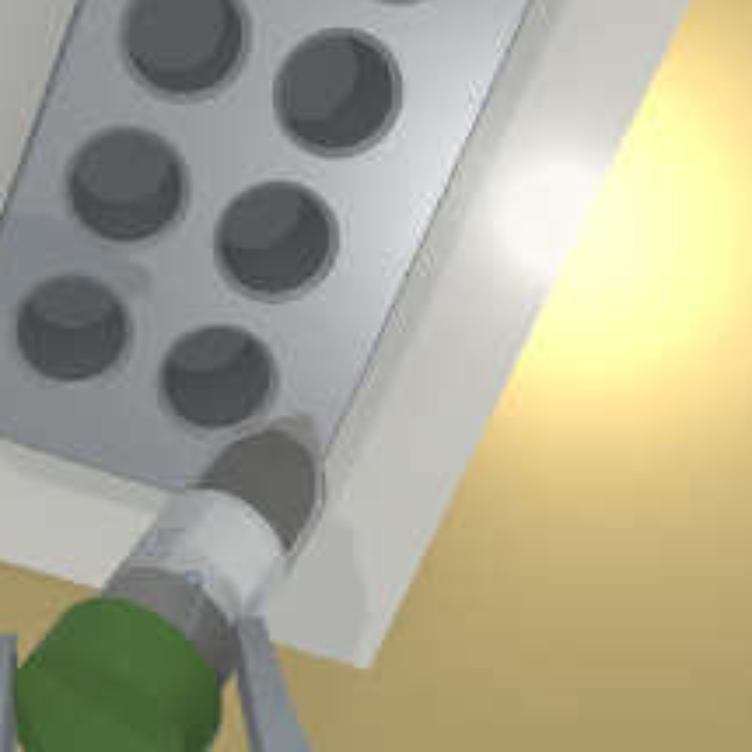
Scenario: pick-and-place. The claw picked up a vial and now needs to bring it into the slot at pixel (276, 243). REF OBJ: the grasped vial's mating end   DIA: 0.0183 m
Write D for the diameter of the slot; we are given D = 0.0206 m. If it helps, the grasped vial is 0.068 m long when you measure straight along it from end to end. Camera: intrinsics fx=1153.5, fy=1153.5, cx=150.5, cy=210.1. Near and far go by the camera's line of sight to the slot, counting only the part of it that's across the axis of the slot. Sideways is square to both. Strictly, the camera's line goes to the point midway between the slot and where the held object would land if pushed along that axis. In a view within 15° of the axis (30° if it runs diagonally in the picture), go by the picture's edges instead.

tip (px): (303, 425)
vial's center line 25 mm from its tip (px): (244, 514)
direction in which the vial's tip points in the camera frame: [0.44, -0.33, 0.84]
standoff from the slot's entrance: 39.0 mm
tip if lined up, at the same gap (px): (316, 315)
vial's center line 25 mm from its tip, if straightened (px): (337, 506)
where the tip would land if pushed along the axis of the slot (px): (266, 336)
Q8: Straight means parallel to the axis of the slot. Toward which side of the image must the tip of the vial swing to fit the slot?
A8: Left
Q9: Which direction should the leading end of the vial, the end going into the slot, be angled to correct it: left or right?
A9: left
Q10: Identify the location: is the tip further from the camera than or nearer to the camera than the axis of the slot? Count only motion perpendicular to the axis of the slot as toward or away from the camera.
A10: further
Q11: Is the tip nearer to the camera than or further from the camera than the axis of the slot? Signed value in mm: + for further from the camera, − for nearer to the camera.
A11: 15.9
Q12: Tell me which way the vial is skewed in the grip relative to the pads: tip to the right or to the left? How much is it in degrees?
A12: 29.3° right
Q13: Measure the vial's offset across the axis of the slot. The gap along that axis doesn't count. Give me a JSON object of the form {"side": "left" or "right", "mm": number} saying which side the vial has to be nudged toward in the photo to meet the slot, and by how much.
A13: {"side": "right", "mm": 9.2}
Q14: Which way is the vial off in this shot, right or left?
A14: It's off to the left.
